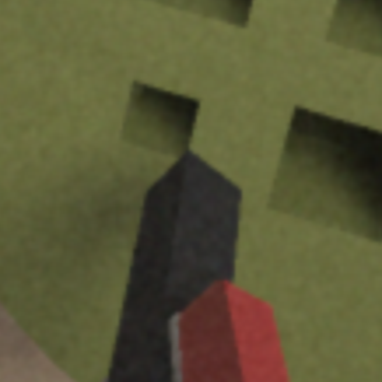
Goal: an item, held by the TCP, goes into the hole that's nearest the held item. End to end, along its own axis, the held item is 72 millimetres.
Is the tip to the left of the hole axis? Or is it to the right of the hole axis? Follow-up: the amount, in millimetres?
6.3 mm right
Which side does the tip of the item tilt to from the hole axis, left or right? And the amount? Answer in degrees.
6° left
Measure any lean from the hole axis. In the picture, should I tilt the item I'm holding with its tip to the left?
No
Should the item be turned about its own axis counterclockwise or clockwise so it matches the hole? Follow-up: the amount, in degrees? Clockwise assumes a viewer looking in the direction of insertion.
27° counterclockwise
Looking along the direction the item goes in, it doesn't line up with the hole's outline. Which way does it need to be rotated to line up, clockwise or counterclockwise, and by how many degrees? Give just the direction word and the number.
counterclockwise 27
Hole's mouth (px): [159, 120]
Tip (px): [193, 189]
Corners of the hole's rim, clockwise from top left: [133, 80], [201, 100], [185, 160], [119, 140]
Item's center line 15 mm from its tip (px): [181, 269]
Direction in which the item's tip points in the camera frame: [0.16, -0.34, 0.93]
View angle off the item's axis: 32°
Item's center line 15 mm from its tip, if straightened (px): [167, 265]
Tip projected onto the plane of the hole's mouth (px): [212, 135]
